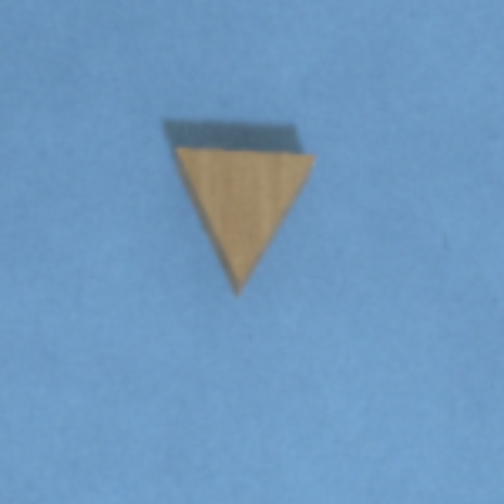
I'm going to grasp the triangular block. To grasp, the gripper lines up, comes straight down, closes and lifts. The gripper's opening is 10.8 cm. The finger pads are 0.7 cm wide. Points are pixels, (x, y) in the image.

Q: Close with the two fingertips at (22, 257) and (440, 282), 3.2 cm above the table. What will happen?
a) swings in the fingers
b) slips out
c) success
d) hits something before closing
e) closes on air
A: e
